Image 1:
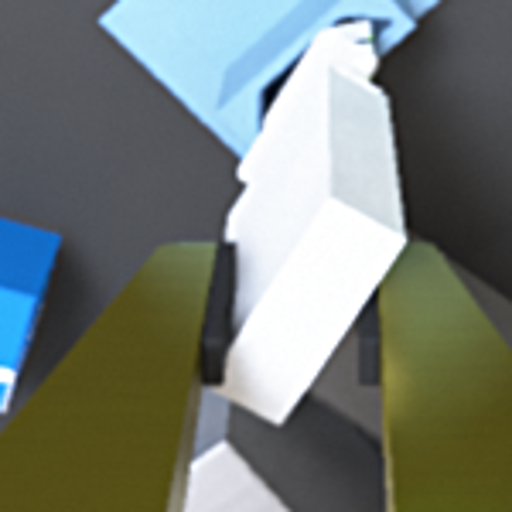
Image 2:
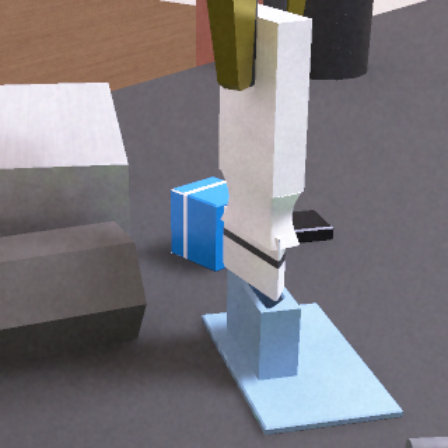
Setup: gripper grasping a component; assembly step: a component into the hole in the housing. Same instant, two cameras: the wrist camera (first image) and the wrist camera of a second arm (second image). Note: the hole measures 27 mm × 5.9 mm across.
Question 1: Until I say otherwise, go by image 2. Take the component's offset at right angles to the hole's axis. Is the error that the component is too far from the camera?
Yes
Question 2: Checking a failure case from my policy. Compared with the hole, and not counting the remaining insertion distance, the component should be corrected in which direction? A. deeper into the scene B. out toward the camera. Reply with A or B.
B
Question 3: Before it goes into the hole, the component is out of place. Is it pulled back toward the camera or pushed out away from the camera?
Pushed out
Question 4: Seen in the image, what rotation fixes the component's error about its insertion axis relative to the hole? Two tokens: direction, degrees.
clockwise 16
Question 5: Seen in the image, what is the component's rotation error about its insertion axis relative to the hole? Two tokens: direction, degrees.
anticlockwise 16
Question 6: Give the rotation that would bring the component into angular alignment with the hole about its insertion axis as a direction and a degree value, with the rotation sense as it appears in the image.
clockwise 16 deg
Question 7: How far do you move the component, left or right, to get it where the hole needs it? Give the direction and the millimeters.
1 mm right
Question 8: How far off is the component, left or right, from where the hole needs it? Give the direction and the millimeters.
1 mm left
